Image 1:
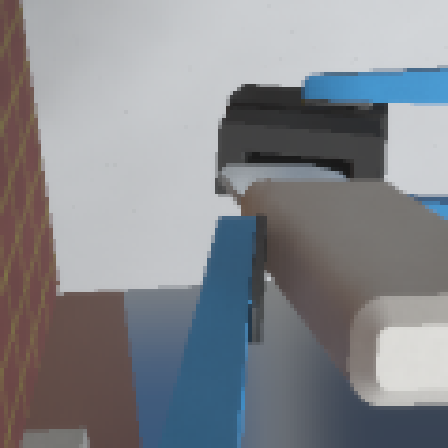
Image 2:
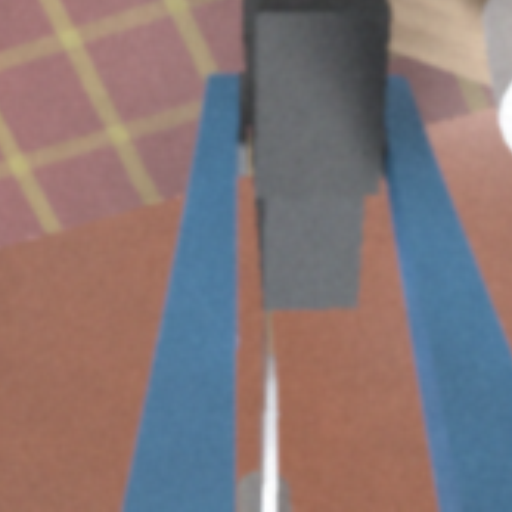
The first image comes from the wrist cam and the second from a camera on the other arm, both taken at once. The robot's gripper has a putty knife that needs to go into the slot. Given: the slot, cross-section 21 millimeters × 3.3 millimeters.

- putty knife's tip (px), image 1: (269, 167)
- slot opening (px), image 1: (297, 165)
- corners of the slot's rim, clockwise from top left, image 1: (243, 151), (352, 161), (351, 179), (242, 169)
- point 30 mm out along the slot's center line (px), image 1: (284, 199)
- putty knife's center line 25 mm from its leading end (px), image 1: (302, 198)
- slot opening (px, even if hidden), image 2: (299, 221)
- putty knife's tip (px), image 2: (269, 325)
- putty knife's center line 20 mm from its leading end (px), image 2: (267, 437)
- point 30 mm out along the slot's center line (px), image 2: (294, 358)
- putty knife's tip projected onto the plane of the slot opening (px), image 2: (271, 206)
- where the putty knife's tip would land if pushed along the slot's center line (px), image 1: (282, 142)
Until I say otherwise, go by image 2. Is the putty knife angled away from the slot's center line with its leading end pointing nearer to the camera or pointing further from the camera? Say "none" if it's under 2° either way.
further
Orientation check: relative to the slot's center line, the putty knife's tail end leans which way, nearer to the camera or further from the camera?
nearer
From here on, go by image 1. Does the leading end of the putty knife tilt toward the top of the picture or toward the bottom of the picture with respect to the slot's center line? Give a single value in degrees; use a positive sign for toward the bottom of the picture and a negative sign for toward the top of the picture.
+0.3
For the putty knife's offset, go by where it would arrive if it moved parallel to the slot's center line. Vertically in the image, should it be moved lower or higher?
Lower
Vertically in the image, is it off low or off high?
High
